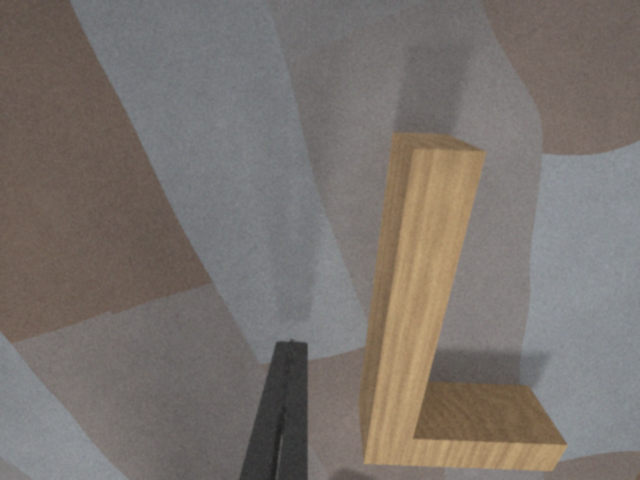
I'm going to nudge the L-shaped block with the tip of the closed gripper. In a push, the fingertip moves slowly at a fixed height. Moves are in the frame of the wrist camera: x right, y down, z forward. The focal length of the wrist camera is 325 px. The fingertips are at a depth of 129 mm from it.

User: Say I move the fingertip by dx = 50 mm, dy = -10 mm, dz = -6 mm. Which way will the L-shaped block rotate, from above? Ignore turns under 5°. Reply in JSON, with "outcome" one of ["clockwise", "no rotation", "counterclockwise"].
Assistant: {"outcome": "clockwise"}

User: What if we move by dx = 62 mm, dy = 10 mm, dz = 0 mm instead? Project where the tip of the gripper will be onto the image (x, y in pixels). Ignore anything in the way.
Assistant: (449, 376)

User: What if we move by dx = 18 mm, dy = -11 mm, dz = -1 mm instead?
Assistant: (337, 324)
